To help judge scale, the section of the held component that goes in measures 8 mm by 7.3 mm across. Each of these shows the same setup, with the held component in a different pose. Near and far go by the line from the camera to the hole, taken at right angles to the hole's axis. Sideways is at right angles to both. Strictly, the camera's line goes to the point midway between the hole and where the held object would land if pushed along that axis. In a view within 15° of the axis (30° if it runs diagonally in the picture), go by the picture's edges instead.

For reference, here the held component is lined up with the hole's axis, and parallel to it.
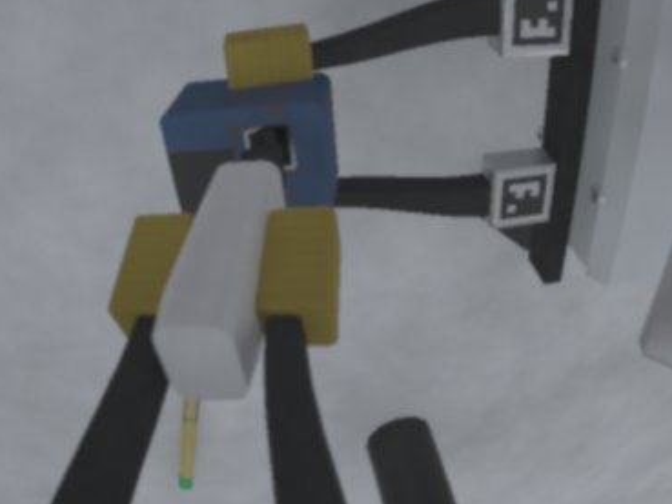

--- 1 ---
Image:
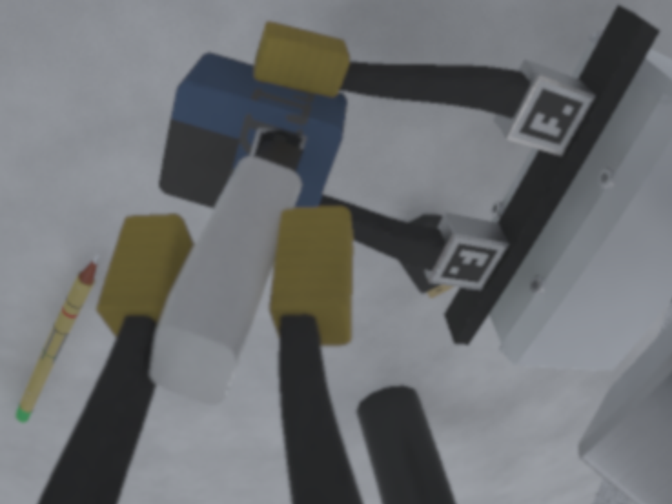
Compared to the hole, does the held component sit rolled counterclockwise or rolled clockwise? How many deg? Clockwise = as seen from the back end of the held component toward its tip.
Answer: Clockwise, 1°
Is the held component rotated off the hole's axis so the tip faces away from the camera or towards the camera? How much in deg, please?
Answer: Towards, 3°
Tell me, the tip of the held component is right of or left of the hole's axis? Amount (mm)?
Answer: Right, 1.0 mm
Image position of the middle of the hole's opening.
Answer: (276, 151)
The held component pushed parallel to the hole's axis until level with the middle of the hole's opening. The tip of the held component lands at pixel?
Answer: (283, 147)
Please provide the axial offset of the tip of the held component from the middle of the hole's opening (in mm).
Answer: 4.6 mm

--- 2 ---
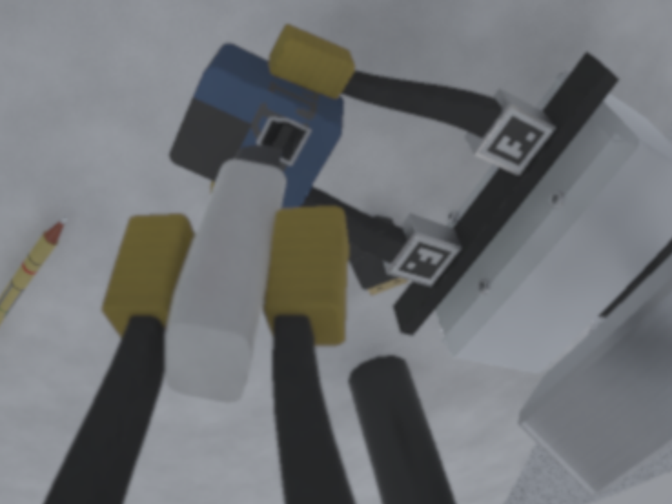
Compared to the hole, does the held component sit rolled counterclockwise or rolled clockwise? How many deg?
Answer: Counterclockwise, 15°
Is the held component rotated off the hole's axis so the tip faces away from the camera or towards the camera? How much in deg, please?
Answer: 0°
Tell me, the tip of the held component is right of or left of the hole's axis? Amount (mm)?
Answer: Left, 3.0 mm
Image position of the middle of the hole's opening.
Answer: (282, 139)
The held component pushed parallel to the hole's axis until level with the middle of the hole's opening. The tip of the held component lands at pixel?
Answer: (273, 118)
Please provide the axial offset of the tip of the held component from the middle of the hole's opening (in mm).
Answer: 20.0 mm

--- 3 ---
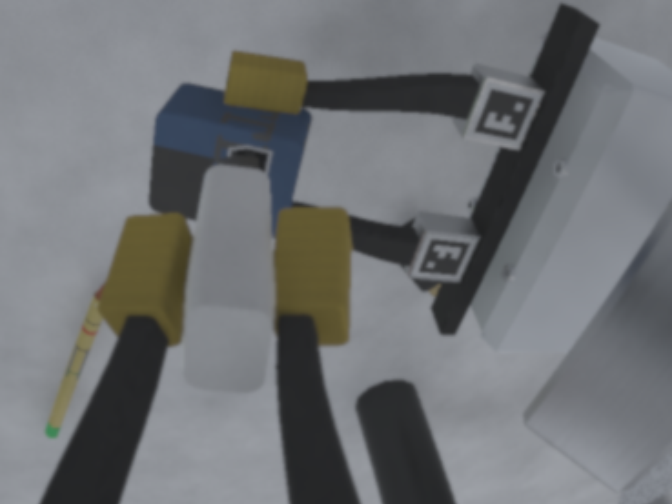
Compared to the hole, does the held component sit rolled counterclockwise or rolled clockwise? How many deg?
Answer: Counterclockwise, 2°
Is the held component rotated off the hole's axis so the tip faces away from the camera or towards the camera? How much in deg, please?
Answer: Away, 8°
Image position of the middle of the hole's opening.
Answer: (247, 166)
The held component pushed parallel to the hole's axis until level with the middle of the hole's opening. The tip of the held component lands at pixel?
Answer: (251, 137)
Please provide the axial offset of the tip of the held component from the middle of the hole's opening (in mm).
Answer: 15.4 mm
